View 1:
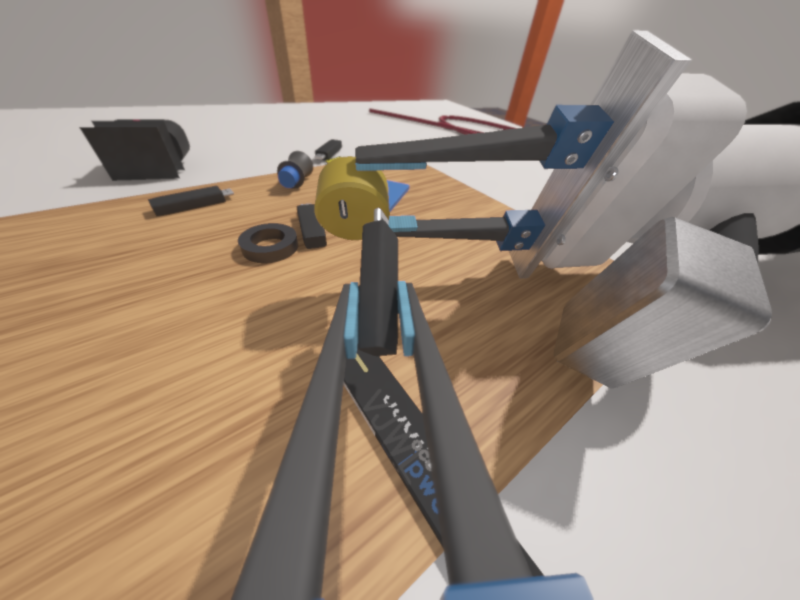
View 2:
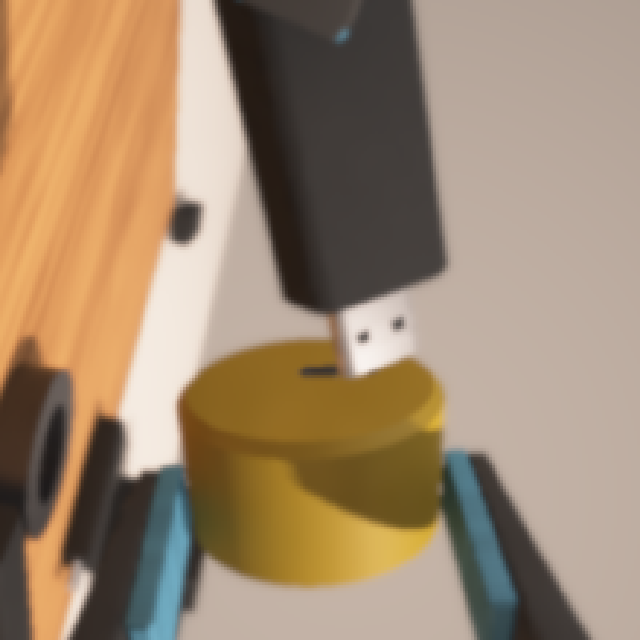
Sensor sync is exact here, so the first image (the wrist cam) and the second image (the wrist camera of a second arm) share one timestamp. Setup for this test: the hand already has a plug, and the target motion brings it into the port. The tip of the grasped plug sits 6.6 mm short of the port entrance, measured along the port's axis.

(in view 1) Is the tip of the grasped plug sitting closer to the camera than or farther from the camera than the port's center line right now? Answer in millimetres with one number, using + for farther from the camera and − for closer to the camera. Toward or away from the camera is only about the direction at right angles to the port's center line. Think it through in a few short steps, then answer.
View 1: tip at [381, 215], port at [343, 209]
View 2: tip at [379, 362], port at [338, 370]
Let g be the gap along the axis, d the offset away from view 1's camera, and s the offset to the right in view 1
s ≈ 13.7 mm
In view 1 it looks 0.3 mm out along the axis: 0.66 g + 0.75 d - 0.07 s = 0.3
In view 2 it looks 0.6 mm out along the axis: 0.92 g + 0.01 d - 0.4 s = 0.6
Solving: g = 6.7 mm, d = -4.2 mm
Answer: -4.2
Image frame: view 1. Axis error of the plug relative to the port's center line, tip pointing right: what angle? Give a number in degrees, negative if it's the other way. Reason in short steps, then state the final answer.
Tip at [381, 215]
30 mm back along its center line: [379, 293]
If it were straight, that would be at [384, 286]
The difference has a component of 3.8 px left
At about 3.28 px/mm, that's 3.8 / 3.28 = 1.2 mm
Its back end leans asin(1.2 / 30) = 2° that way, so its tip points right
Answer: 2
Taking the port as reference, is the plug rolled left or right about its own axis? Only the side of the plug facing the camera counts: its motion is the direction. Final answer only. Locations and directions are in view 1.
left
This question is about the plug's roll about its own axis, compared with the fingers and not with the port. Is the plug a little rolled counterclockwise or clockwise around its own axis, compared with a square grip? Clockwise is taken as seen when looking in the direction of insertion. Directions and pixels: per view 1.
counterclockwise
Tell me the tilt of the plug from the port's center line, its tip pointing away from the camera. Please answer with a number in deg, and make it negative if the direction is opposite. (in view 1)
-9
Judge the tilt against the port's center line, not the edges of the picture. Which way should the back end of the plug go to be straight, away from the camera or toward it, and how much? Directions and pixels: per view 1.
Toward the camera, 9 degrees.
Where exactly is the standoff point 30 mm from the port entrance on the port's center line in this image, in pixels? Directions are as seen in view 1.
[339, 275]
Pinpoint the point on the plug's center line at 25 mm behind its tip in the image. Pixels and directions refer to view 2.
[323, 57]
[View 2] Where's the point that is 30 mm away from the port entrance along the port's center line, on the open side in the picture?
[328, 60]
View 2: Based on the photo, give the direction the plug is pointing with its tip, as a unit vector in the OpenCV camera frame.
[0.19, 0.85, 0.48]
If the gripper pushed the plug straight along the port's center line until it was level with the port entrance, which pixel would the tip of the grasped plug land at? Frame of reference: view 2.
[380, 427]
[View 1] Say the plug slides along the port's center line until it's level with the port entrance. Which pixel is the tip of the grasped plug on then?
[381, 202]
